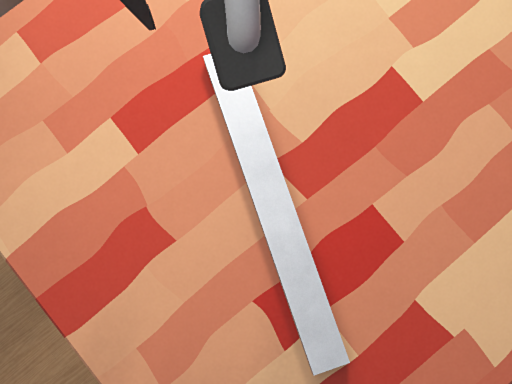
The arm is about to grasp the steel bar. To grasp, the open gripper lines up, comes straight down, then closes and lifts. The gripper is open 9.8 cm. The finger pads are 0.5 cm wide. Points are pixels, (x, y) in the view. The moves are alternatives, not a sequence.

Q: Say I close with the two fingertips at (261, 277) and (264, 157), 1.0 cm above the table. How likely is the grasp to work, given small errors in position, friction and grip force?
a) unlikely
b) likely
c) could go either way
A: a

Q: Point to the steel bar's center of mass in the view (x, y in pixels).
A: (273, 204)

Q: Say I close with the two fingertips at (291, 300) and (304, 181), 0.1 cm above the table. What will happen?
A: A finger hits the steel bar on the way in.
